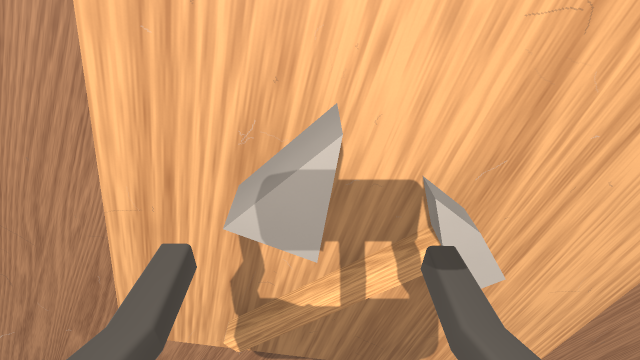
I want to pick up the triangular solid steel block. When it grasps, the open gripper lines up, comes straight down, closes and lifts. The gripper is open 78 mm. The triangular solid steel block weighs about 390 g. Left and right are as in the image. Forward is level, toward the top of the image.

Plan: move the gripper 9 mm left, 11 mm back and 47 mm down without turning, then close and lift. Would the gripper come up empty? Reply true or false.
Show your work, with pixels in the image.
Open fingertips: [212, 198] and [372, 200]
Their height above the table: 15 mm
Way in: clear.
The fingers overlap it by 19 mm from their tips.
Width at the pads: 44 mm
Once gripped, the pads press on it head-on.
Weight: about 390 g
Center of mass: [294, 191], 11 mm horizontally from the middle of where it's gripped
The pads can hold that.
Answer: false
